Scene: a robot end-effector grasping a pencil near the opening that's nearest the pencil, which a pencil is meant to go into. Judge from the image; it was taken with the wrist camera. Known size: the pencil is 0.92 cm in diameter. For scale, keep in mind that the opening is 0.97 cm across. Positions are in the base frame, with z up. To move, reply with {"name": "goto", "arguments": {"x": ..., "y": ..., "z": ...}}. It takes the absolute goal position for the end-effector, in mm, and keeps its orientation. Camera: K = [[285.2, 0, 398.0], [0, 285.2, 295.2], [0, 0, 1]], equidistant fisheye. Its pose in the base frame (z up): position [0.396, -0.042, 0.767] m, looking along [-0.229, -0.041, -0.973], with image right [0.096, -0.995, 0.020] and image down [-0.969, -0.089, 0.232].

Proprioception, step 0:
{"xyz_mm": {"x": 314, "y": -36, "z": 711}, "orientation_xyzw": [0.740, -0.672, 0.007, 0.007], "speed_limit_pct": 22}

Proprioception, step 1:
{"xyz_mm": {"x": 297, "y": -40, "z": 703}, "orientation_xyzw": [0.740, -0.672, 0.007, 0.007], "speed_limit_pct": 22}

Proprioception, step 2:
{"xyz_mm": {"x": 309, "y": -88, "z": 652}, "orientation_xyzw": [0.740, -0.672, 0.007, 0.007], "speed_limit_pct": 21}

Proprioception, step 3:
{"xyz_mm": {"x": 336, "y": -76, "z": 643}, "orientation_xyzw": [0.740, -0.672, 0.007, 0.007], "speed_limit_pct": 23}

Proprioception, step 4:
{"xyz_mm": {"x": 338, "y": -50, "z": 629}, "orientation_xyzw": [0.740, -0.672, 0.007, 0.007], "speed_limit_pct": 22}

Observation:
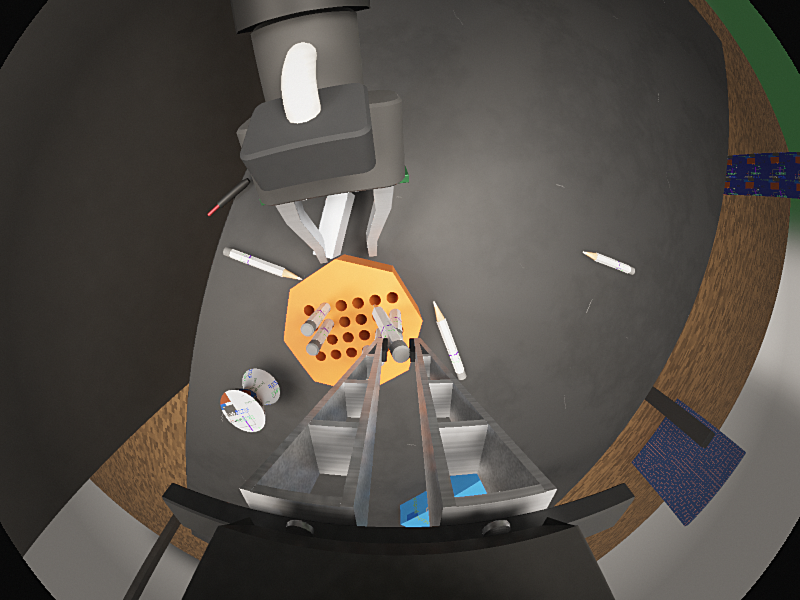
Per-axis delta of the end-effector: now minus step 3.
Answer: {"x": 2, "y": 26, "z": -14}
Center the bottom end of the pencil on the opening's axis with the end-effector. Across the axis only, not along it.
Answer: {"name": "goto", "arguments": {"x": 339, "y": -50, "z": 629}}
